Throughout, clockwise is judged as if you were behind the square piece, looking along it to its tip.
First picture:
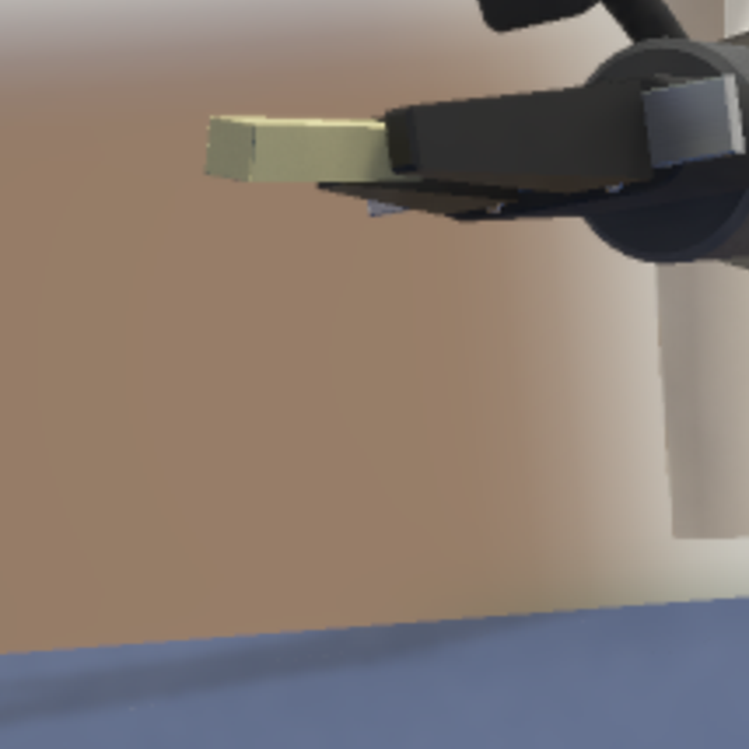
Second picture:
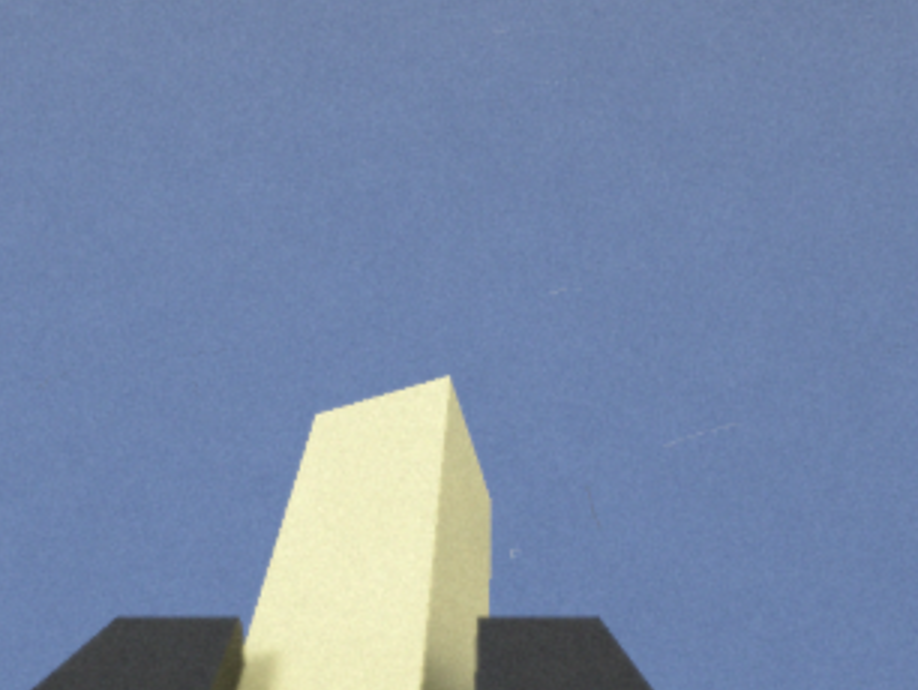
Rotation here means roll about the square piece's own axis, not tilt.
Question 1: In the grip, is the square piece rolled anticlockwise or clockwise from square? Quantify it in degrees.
17 deg anticlockwise
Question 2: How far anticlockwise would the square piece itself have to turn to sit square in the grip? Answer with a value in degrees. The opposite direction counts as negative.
-17
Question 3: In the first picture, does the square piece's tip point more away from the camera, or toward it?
Toward
